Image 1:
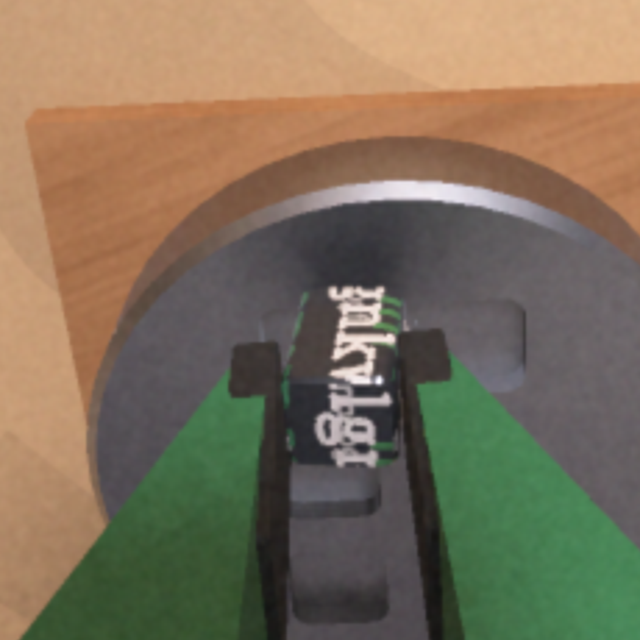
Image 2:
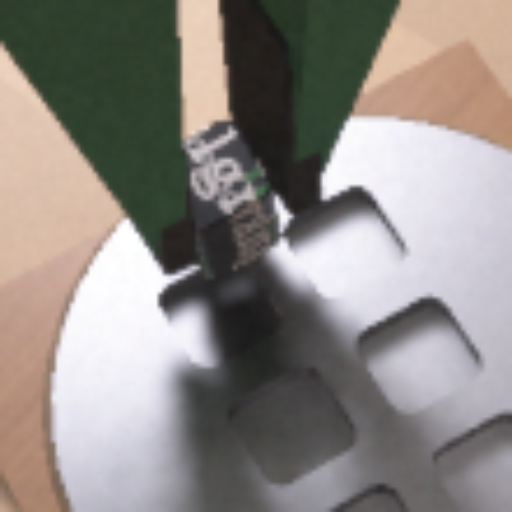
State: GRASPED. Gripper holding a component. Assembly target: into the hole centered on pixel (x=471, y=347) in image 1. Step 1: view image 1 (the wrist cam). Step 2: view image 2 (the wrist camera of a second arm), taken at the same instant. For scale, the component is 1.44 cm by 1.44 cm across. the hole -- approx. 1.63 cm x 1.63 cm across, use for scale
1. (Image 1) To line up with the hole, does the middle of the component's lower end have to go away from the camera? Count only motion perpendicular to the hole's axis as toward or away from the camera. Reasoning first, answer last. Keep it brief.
Image 1: leading end at (356, 328), hole at (471, 347)
Image 2: leading end at (226, 226), hole at (344, 241)
Let g be the gap along the axis, d the offset away from image 1's camera, and s the offset to the right in image 1
s ≈ -16.5 mm
In image 1 it looks -4.2 mm out along the axis: 0.54 g + 0.84 d + 0.07 s = -4.2
In image 2 it looks 3.3 mm out along the axis: 0.44 g - 0.8 d + 0.4 s = 3.3
Solving: g = 7.3 mm, d = -8.3 mm
=> yes
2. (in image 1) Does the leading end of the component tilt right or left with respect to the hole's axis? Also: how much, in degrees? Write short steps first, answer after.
Leading end at (356, 328)
20 mm back along its center line: (340, 421)
If it were straight, that would be at (351, 412)
The difference has a component of 11.6 px left
At about 7.98 px/mm, that's 11.6 / 7.98 = 1.5 mm
Its tail end leans asin(1.5 / 20) = 4° that way, so its leading end points right
=> right, 4°
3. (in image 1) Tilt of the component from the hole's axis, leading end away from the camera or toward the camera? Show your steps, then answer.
If it were straight, the component would be seen about 31° from end-on
It's seen about 36° from end-on
Its tail end leans 36 - 31 = 5° away from the camera, so its leading end points toward the camera
=> toward
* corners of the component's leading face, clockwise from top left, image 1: (305, 289), (401, 289), (405, 366), (313, 366)
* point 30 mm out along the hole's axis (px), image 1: (484, 475)
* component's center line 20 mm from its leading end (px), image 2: (210, 177)
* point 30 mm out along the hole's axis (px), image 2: (339, 149)
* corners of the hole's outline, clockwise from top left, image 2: (275, 226), (362, 179), (414, 256), (326, 305)
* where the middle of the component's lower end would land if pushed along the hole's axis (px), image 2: (230, 247)
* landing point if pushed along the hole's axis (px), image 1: (357, 302)
